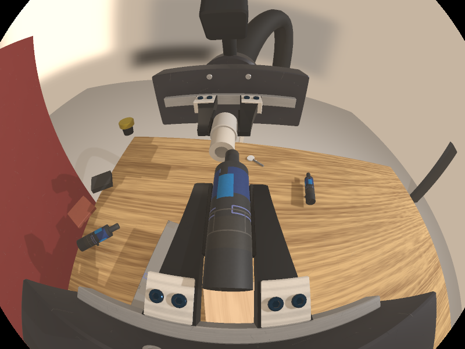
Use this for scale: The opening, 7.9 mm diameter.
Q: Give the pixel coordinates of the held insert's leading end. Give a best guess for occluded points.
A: (232, 154)
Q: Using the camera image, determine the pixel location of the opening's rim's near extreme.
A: (222, 146)
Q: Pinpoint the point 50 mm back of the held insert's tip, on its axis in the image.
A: (229, 243)
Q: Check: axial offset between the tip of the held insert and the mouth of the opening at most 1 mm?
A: Yes
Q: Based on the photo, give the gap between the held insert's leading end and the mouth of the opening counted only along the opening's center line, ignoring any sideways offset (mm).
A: 0 mm
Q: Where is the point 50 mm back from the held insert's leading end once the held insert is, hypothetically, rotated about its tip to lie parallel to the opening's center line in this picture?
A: (228, 244)
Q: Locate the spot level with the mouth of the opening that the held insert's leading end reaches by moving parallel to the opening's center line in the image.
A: (232, 154)
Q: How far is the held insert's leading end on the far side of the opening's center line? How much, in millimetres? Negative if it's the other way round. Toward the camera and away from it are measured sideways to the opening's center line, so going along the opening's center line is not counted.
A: 1
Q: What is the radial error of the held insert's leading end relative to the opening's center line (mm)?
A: 6 mm
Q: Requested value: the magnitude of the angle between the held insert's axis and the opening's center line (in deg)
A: 1°
